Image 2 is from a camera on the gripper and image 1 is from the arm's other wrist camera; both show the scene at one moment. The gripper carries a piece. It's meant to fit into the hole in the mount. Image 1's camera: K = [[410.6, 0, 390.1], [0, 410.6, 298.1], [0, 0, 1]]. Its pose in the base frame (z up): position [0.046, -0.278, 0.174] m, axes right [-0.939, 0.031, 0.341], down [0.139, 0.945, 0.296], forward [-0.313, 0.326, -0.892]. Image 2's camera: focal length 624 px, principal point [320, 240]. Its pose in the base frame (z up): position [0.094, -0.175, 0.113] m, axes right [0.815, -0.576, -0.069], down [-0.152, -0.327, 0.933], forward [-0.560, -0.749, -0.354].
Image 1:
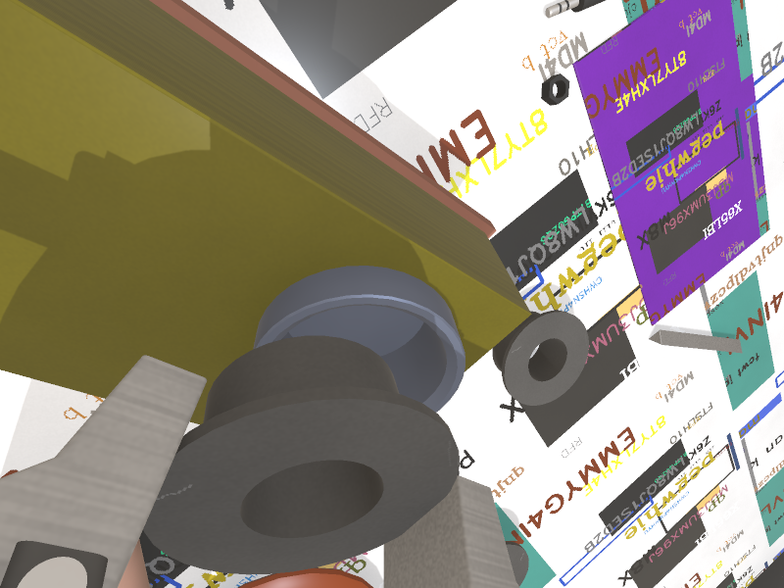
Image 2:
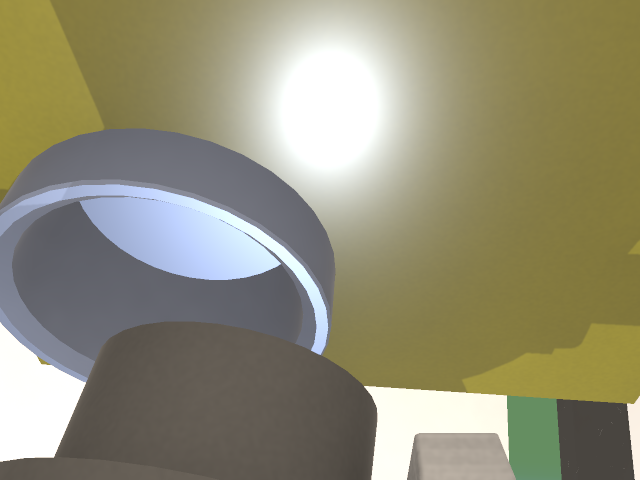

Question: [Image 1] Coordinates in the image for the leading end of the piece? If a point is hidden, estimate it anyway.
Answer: [306, 405]
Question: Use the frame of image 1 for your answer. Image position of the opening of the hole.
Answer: [360, 379]
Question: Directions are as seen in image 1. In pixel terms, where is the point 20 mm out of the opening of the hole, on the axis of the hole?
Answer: [366, 462]
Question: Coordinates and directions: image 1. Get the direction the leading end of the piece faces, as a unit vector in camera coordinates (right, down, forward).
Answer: [-0.23, -0.59, 0.78]
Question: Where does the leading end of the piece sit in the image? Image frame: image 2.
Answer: [237, 398]
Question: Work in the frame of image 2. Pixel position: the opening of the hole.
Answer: [156, 316]
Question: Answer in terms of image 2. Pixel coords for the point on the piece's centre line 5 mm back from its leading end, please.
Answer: [226, 437]
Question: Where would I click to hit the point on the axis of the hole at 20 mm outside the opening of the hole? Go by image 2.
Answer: [111, 454]
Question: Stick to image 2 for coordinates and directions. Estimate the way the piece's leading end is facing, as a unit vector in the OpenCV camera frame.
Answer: [0.16, -0.76, 0.63]
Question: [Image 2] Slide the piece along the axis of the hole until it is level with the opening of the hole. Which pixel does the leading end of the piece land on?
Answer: [251, 322]
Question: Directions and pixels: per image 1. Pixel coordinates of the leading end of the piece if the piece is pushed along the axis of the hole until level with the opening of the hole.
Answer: [309, 359]
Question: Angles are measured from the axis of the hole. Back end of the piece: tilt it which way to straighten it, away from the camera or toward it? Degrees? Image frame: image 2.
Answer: Toward the camera, 6.7°
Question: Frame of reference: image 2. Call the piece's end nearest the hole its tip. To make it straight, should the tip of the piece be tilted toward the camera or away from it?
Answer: The tip should be tilted 6.7° away from the camera.
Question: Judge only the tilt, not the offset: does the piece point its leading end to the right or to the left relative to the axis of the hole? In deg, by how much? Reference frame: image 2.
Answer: Right, 3.1 degrees
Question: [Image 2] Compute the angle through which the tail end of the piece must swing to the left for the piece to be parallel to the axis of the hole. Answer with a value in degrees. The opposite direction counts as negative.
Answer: -3.1
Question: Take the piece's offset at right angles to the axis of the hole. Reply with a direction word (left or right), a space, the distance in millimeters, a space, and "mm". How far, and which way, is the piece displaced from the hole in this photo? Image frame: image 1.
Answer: left 11.1 mm
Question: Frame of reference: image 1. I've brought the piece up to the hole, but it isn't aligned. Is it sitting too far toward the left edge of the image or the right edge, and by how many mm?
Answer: The left edge, 11.1 mm
